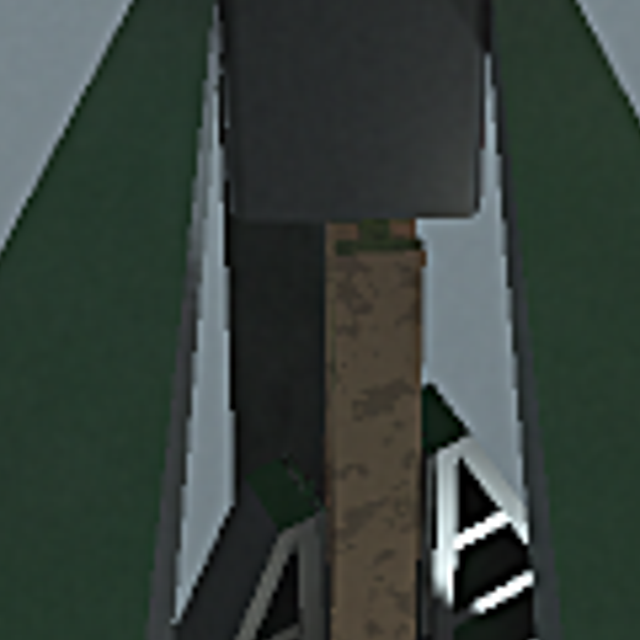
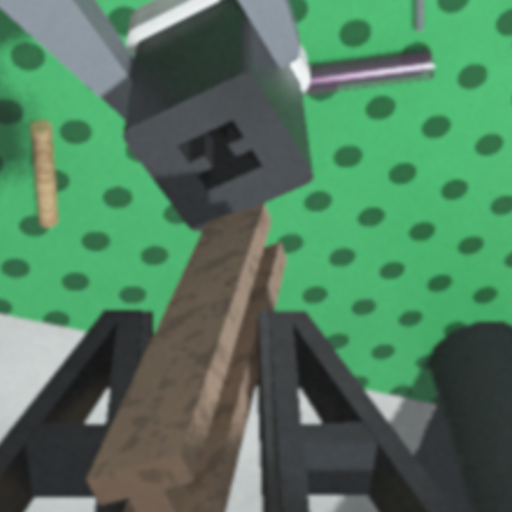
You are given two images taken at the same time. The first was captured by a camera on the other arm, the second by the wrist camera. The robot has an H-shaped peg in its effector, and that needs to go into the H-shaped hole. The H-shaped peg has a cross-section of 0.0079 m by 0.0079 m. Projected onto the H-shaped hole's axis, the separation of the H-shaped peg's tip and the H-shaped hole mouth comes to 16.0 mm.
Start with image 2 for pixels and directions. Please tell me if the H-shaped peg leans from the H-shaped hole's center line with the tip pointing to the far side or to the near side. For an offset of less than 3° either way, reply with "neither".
Far side
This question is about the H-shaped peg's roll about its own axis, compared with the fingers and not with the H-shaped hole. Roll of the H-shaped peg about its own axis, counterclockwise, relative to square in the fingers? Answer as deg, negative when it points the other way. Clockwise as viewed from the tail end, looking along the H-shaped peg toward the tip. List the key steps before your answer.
Across its tip, its midline runs from (217, 249) to (275, 231)
Square in the fingers, that would run from (215, 238) to (277, 243)
So it's rolled about 23° counterclockwise
=> +23
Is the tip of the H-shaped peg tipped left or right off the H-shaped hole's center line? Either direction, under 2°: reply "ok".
Right
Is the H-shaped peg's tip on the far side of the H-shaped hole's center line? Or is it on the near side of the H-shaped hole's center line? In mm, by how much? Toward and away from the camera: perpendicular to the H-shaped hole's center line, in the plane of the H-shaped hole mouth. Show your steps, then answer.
Image 2: tip at (246, 240), H-shaped hole at (220, 157)
Image 1: tip at (375, 230), H-shaped hole at (353, 128)
Let g be the gap along the axis, d the offset away from image 2's camera, and s the offset to the right in image 2
s ≈ 3.3 mm
In image 2 it looks 10.5 mm out along the axis: 0.56 g + 0.83 d - 0.02 s = 10.5
In image 1 it looks 9.0 mm out along the axis: 0.7 g - 0.62 d - 0.34 s = 9.0
Solving: g = 16.1 mm, d = 1.9 mm
=> Far side, 1.9 mm
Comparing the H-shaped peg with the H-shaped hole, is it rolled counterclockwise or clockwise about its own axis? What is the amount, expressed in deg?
Clockwise, 6°
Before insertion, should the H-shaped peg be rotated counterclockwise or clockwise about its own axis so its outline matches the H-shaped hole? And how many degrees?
Counterclockwise, 6°
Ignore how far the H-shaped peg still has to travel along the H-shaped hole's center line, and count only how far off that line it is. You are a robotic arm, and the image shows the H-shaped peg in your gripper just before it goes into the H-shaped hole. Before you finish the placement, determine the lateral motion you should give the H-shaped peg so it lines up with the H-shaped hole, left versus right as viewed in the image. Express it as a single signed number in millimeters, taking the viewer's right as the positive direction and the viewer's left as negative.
-3.3 mm
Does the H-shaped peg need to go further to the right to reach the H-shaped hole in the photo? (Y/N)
N
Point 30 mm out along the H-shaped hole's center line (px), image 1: (353, 360)
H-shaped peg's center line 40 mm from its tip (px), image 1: (368, 601)
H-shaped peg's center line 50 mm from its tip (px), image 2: (158, 494)
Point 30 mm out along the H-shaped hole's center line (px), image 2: (220, 305)
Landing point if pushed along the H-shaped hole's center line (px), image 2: (243, 168)
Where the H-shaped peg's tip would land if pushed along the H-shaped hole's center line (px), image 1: (376, 101)
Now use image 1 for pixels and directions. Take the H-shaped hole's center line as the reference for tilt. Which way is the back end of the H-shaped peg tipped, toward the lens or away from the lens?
Toward the lens
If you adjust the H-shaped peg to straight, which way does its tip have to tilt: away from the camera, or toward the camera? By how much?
Toward the camera, 18 degrees
